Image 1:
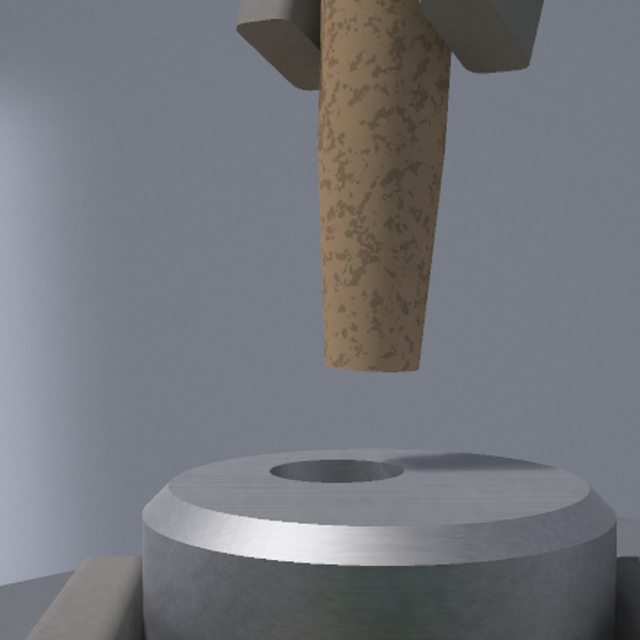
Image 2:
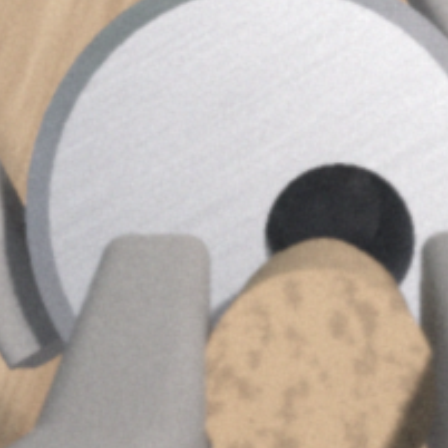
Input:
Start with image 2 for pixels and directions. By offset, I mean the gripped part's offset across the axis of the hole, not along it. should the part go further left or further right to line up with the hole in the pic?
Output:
further right
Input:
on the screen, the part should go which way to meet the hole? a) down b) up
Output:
b
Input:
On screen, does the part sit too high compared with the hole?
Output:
No
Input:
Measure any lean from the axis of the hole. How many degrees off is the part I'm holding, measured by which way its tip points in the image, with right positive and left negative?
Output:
3°
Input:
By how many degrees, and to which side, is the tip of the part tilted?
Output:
3° to the right
